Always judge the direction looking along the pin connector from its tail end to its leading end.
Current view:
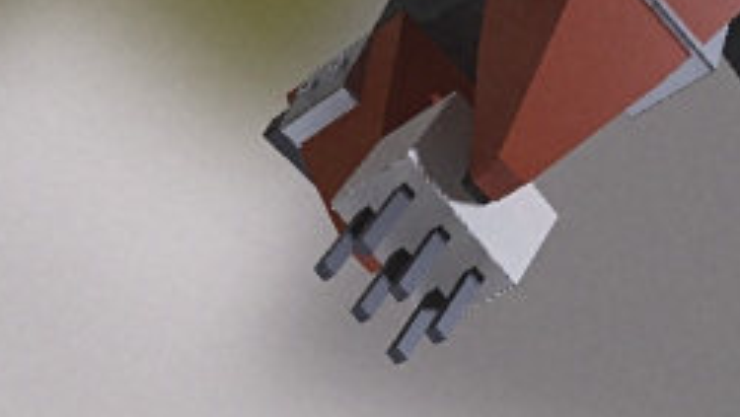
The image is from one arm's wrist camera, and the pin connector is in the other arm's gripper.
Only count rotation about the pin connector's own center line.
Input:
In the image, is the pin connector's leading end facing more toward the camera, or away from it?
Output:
toward
